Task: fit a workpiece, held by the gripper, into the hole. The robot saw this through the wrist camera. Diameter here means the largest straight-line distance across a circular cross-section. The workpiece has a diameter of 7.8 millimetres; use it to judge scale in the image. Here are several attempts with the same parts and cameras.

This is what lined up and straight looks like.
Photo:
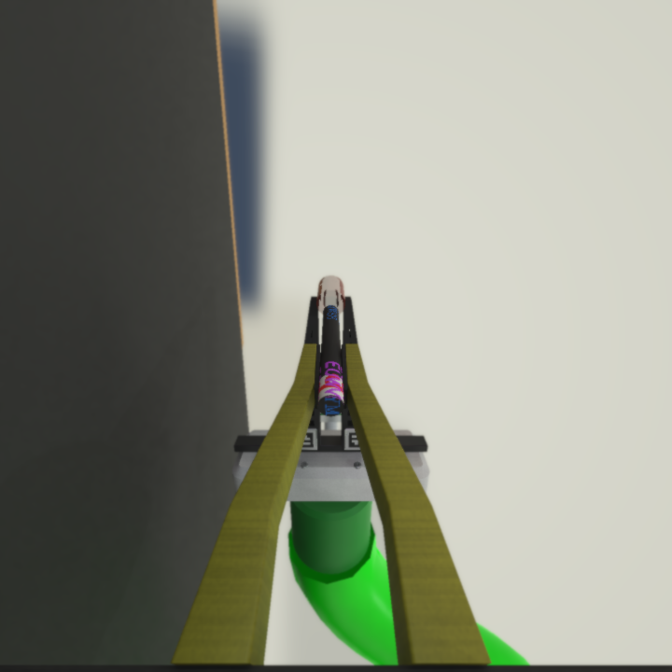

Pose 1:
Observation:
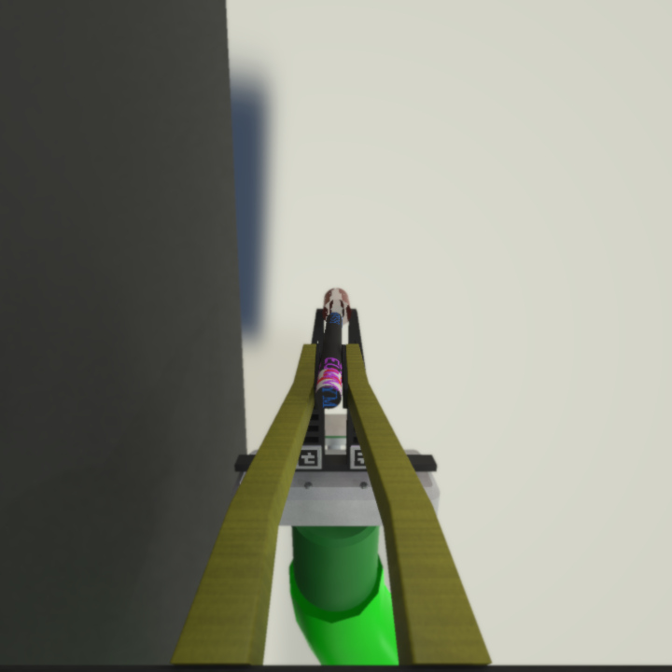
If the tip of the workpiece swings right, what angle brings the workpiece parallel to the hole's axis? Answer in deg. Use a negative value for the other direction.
-2
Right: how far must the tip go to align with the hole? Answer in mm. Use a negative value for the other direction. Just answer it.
1.4
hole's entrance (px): [337, 313]
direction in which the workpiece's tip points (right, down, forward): [0.04, -0.40, 0.91]

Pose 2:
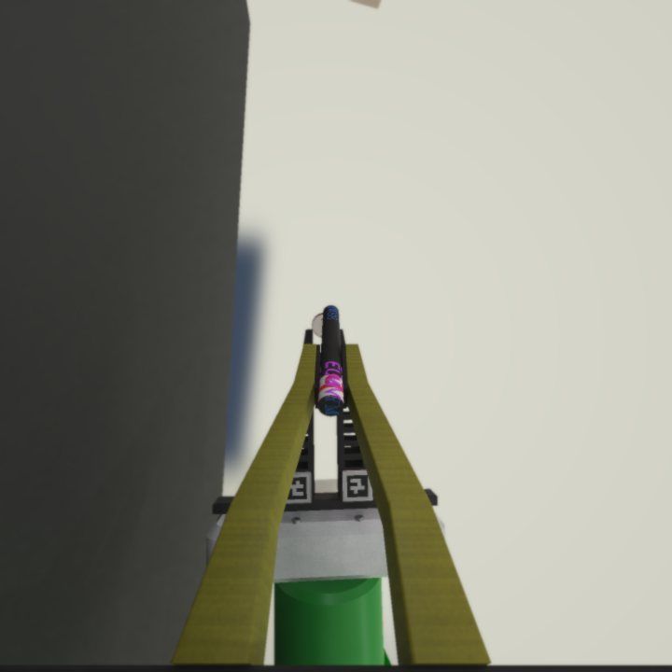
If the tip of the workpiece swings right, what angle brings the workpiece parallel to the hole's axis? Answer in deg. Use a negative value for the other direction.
-2
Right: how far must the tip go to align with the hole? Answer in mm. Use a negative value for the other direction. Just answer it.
-2.3
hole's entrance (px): [324, 325]
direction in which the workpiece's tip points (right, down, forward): [0.00, -0.50, 0.87]

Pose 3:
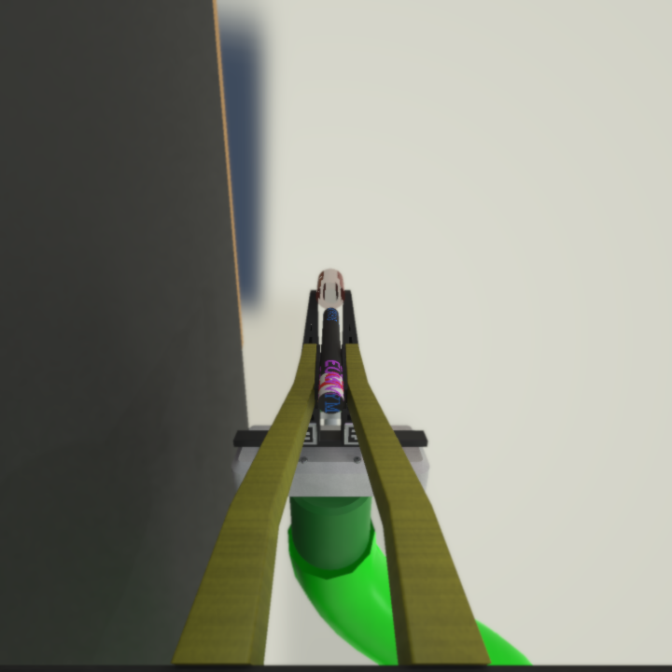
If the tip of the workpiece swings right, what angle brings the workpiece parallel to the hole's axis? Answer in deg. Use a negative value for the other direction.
0
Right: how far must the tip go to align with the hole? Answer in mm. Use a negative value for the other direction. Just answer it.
-0.3
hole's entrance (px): [330, 296]
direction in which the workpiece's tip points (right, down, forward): [0.00, -0.46, 0.89]

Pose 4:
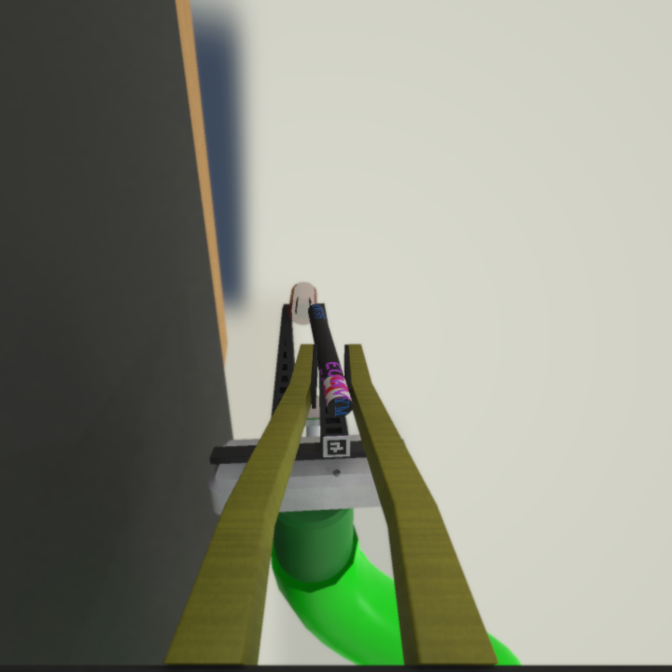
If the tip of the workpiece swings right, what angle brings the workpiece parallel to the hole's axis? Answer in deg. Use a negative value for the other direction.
6
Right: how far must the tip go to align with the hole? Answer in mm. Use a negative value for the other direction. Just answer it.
-6.3
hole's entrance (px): [302, 312]
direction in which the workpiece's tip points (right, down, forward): [-0.15, -0.51, 0.85]

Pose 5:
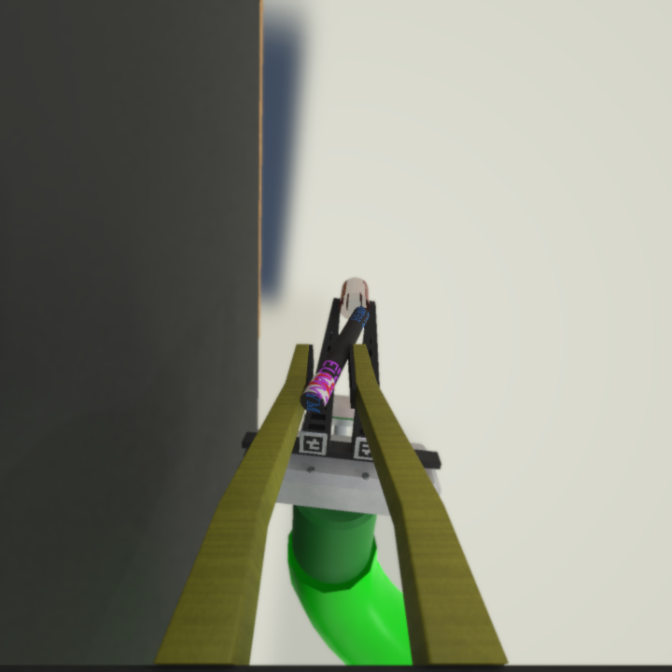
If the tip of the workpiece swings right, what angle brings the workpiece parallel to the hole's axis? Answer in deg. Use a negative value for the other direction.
-13
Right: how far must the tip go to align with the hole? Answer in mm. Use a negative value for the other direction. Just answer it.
-3.6
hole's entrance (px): [354, 307]
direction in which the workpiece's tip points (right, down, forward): [0.31, -0.47, 0.83]

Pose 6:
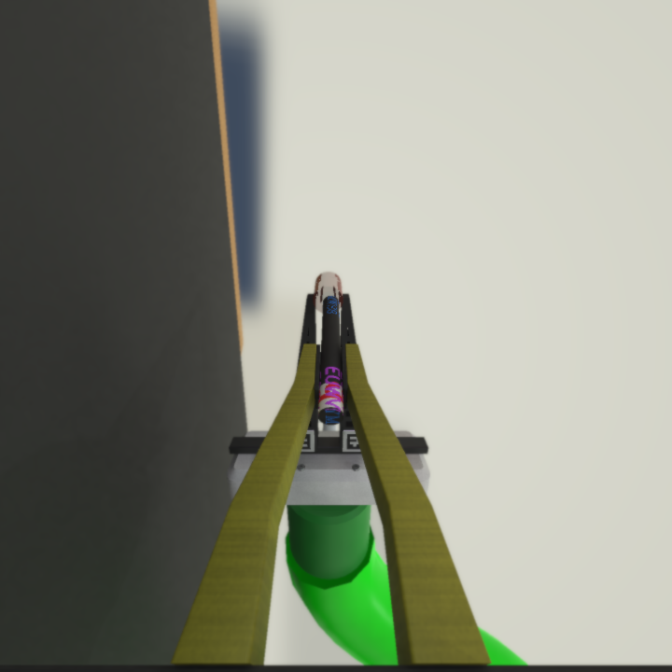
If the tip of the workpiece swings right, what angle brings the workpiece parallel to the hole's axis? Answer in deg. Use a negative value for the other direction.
0
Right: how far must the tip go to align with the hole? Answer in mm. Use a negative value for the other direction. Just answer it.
-1.4
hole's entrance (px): [328, 300]
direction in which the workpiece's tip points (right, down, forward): [0.00, -0.62, 0.79]

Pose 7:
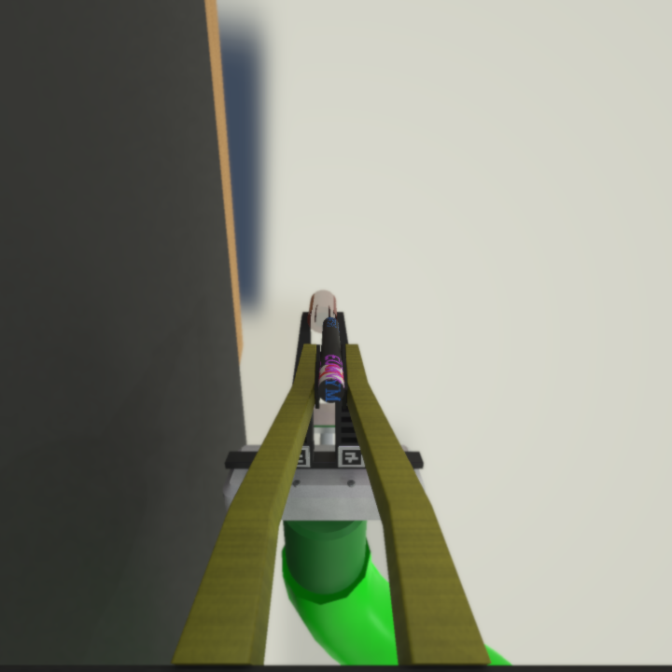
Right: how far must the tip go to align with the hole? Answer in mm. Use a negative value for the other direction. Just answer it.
-4.2
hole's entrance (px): [322, 320]
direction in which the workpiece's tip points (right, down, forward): [0.00, -0.33, 0.94]
